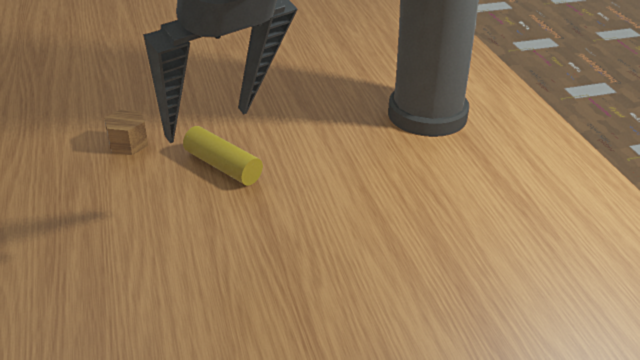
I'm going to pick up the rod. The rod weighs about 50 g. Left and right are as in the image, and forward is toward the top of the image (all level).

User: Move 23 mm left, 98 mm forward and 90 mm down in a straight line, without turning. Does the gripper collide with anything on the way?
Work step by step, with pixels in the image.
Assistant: Path of the gripper's tip: (206, 124) to (203, 147)
Height above the table: 105 mm to 15 mm
Nothing is in the way.
Answer: No
